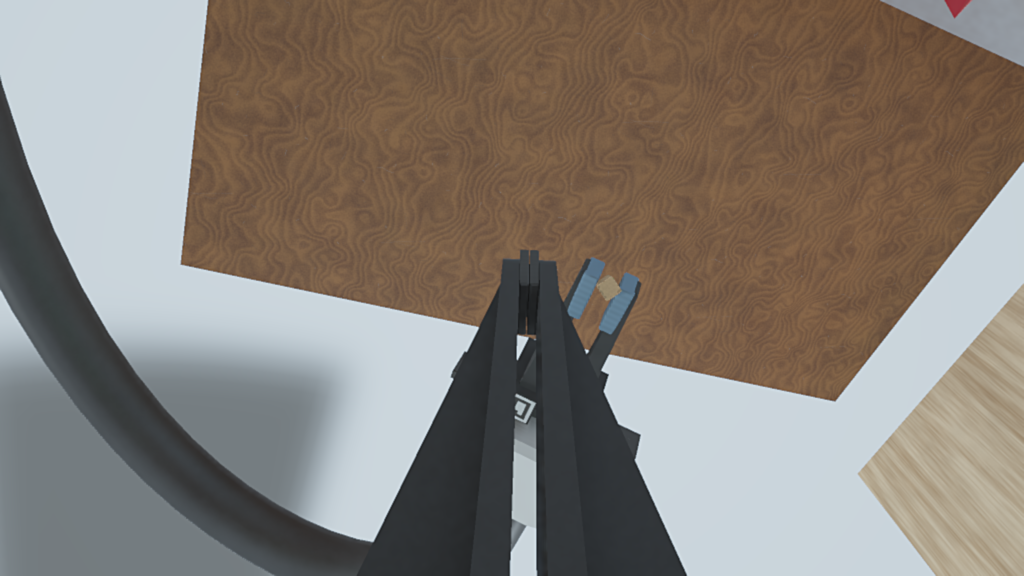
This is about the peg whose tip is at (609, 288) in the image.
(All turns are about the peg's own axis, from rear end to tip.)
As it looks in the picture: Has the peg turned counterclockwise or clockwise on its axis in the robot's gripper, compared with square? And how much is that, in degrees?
Clockwise, 31.5 deg
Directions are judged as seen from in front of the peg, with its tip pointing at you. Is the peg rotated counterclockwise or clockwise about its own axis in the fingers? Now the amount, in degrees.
Clockwise, 31.5 deg
